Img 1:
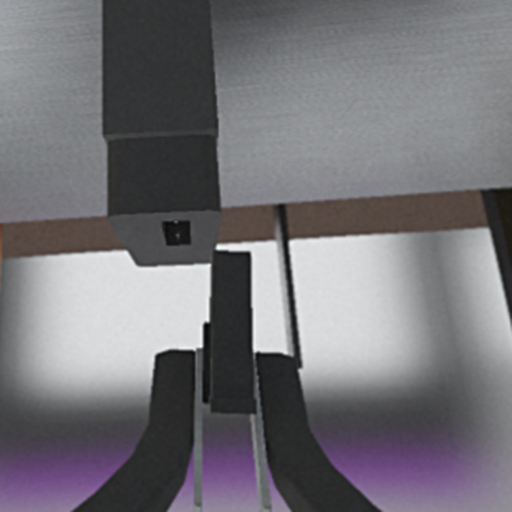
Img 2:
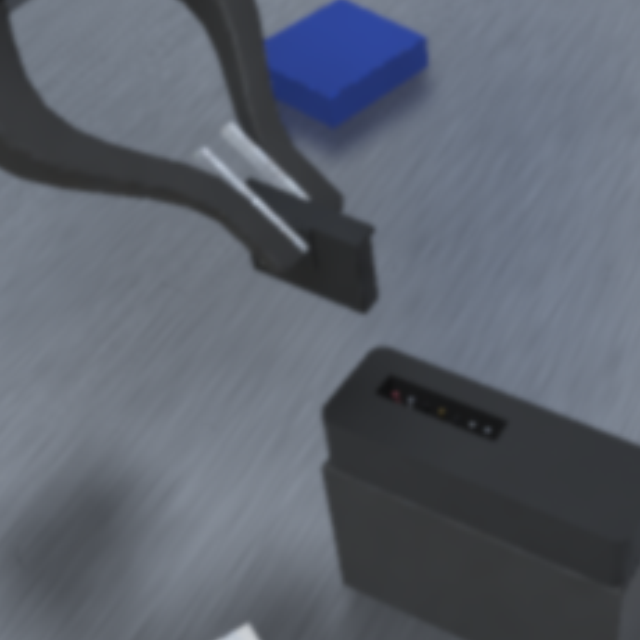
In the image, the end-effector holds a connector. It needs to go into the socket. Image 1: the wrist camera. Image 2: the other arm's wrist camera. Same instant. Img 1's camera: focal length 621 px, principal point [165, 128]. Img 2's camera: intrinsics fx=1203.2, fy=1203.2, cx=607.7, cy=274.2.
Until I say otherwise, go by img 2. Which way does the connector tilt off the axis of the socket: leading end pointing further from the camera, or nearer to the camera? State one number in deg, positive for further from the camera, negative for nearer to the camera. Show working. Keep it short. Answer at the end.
If it were straight, the connector would be seen about 47° from end-on
It's seen about 42° from end-on
Its tail end leans 47 - 42 = 5° nearer to the camera, so its leading end points further from the camera
Answer: 5
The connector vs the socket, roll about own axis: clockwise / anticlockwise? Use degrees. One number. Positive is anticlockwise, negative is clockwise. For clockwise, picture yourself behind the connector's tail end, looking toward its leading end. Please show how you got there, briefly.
Across its leading end, its midline runs from [260, 260] to [372, 306]
Matched to the socket, that would run from [260, 260] to [372, 306]
So it's rolled about 0°
Answer: 0
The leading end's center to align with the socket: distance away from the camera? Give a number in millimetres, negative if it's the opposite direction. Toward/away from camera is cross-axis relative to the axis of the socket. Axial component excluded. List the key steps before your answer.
Img 2: leading end at [315, 283], socket at [441, 407]
Img 1: leading end at [228, 260], socket at [177, 234]
Let g be the gap along the axis, d the offset away from img 2's camera, and s the offset to the right in img 2
s ≈ -25.8 mm
In img 2 it looks 32.7 mm out along the axis: 0.64 g + 0.76 d + 0.05 s = 32.7
In img 1 it looks 5.5 mm out along the axis: 0.98 g - 0.12 d + 0.15 s = 5.5
Solving: g = 13.6 mm, d = 33.2 mm
Answer: -33.2
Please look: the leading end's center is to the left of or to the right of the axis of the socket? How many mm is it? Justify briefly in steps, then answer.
Leading end at [315, 283], socket at [441, 407]
Gap along the axis ≈ 13.8 mm
Pushed straight in, it lands at [322, 322]
Its miss has a component of 107.4 px to the left
Scale that way ≈ 4.16 px/mm
Offset = 107.4 / 4.16 = 25.8 mm
Answer: left, 25.8 mm
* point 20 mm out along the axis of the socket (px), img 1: [180, 313]
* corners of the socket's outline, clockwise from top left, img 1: [160, 221], [190, 219], [191, 245], [166, 246]
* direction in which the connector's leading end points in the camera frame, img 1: [0.03, -0.95, 0.32]
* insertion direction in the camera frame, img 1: [-0.04, -0.93, 0.36]
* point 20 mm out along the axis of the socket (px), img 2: [436, 350]
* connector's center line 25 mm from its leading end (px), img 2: [302, 211]
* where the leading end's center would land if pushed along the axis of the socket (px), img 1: [223, 191]
